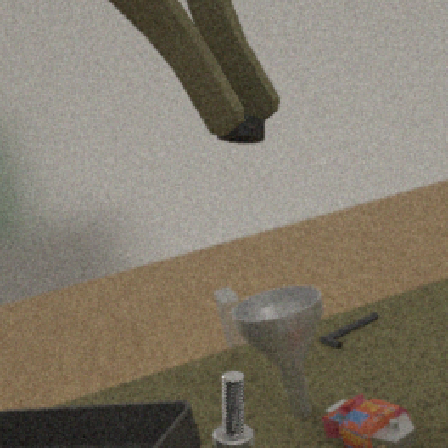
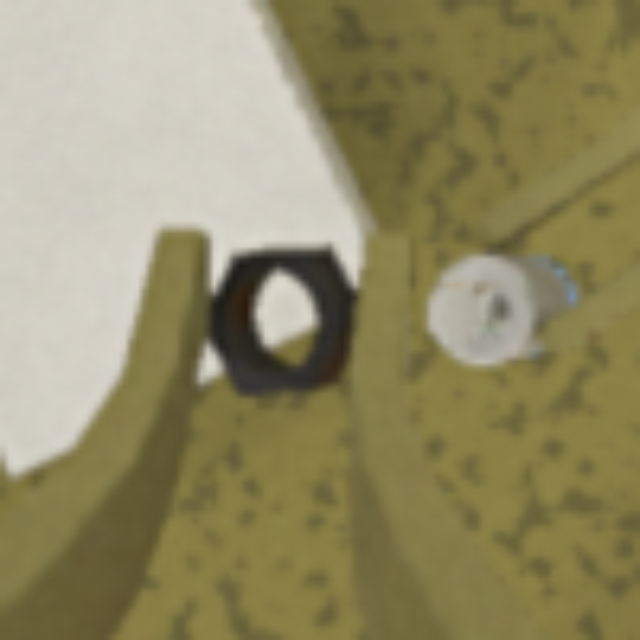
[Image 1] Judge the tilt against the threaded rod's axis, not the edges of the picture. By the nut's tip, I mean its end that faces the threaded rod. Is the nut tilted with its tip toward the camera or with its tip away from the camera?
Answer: It's tilted 12° with its tip toward the camera.
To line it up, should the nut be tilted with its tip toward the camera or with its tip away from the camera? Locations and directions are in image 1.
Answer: Tilt it 12° with its tip away from the camera.
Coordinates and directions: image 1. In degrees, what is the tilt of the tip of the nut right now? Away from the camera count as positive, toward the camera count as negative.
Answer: -12°
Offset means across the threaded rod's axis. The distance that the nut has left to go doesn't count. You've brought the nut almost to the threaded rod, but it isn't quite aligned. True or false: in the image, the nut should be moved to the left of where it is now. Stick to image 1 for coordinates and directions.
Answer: True
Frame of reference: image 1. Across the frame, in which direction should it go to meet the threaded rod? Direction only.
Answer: left
